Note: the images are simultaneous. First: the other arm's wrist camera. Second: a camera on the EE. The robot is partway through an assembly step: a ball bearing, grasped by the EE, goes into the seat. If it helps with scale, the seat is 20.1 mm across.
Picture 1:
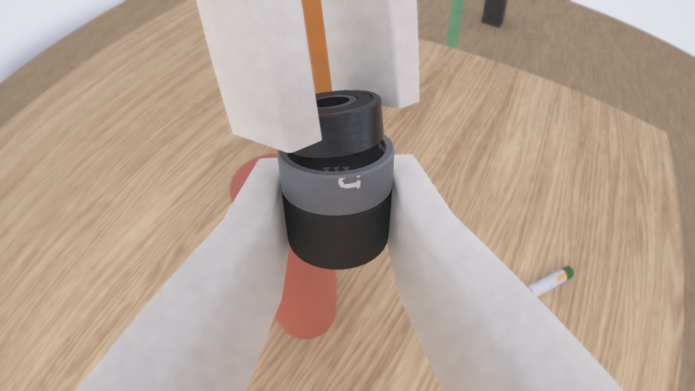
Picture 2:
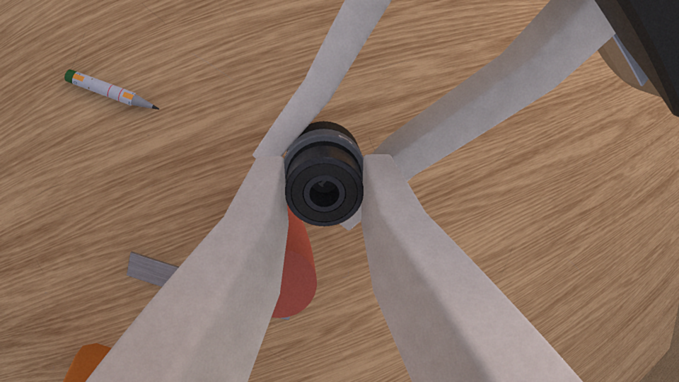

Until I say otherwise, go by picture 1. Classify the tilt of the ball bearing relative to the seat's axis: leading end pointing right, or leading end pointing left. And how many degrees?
Right, 5.6 degrees
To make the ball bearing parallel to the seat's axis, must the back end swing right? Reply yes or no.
Yes
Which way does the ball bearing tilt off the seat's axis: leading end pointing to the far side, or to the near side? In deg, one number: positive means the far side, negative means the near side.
-6.5
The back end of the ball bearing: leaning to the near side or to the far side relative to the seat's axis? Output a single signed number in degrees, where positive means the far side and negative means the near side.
6.5
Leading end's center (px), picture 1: [335, 138]
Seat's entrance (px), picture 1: [335, 145]
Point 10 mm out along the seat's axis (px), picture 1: [334, 97]
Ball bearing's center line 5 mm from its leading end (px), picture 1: [332, 114]
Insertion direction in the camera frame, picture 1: [0.01, 0.82, 0.57]
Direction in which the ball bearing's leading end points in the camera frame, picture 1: [0.12, 0.87, 0.47]
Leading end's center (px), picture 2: [324, 180]
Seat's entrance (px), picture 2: [324, 178]
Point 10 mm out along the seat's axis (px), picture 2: [324, 191]
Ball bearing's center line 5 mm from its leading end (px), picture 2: [324, 189]
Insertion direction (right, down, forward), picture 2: [-0.03, -0.33, 0.94]
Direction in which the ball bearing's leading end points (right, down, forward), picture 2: [-0.03, -0.47, 0.88]
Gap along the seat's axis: 1.5 mm
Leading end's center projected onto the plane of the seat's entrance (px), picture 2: [324, 178]
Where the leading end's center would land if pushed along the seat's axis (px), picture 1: [335, 145]
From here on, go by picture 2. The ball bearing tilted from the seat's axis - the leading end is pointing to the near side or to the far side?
Near side
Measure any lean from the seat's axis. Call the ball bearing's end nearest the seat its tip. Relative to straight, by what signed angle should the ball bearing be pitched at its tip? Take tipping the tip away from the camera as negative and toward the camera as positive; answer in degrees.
-8.6°
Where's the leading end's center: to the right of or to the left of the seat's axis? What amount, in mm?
0.0 mm
